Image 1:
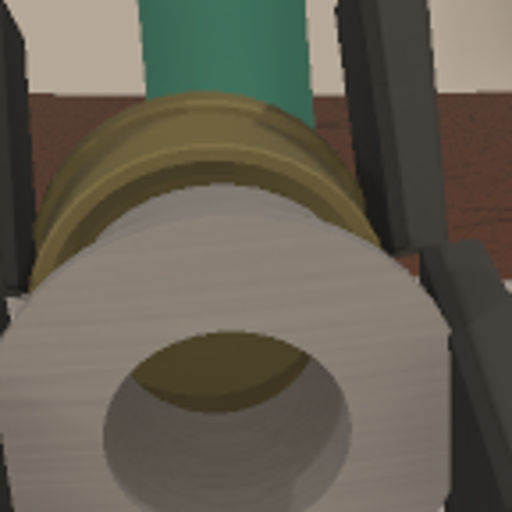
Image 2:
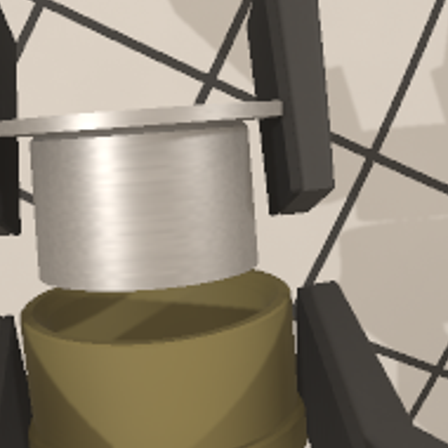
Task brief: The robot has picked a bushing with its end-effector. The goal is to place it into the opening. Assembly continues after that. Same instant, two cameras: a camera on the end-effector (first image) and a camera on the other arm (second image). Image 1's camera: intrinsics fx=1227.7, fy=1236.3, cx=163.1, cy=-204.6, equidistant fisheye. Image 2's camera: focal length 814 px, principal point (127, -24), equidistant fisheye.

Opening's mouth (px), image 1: (211, 321)
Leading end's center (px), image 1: (217, 325)
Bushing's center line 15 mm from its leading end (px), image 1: (223, 395)
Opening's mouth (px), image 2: (154, 299)
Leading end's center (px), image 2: (148, 270)
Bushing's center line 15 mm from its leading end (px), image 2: (141, 168)
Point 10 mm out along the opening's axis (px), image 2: (148, 234)
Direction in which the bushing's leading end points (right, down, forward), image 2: [0.07, 0.98, -0.20]
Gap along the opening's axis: 5.0 mm
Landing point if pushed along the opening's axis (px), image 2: (151, 302)
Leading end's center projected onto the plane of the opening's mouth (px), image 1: (214, 309)
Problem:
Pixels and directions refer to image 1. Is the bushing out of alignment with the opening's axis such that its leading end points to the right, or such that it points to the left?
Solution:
Right
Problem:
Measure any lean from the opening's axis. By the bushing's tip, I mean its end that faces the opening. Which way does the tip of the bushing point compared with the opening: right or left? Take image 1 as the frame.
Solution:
Right
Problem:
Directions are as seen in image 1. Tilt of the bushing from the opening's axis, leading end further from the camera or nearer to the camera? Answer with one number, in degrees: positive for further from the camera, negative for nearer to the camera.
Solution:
-5
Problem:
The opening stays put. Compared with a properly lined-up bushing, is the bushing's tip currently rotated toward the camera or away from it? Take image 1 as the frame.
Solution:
The tip is rotated 5° toward the camera.
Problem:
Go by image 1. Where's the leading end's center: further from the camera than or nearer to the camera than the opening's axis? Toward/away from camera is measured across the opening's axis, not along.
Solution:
Nearer
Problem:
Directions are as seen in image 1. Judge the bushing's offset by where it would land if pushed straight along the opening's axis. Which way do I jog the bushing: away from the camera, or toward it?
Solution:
away
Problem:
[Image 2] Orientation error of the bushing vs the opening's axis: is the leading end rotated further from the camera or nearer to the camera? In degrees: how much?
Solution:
5° nearer
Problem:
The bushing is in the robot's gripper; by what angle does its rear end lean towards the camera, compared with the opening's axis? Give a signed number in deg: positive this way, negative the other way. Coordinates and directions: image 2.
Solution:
-5
